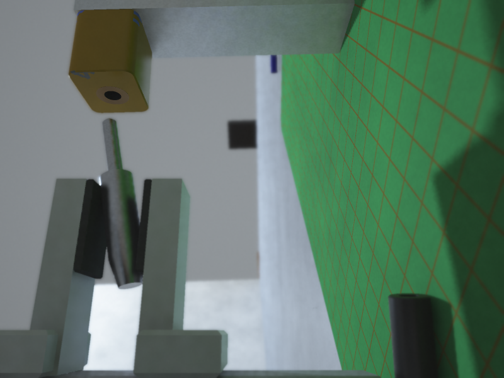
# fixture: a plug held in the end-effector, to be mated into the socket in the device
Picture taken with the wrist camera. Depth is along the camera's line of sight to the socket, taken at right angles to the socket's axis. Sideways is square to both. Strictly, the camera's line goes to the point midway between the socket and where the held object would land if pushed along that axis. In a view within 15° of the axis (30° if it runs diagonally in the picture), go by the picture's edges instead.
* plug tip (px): [109, 121]
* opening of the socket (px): [112, 95]
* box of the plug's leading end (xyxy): [104, 118, 114, 124]
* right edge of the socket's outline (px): [121, 96]
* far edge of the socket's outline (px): [112, 99]
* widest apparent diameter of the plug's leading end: 10 px
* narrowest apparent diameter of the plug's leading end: 6 px
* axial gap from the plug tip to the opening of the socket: 8.3 mm
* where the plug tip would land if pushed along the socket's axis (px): [111, 96]
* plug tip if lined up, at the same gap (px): [110, 120]
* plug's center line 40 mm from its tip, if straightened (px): [94, 262]
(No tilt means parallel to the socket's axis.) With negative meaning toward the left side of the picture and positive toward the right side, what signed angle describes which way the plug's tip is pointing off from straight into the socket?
-10°
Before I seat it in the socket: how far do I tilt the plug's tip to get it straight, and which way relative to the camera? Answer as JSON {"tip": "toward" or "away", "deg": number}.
{"tip": "toward", "deg": 7}
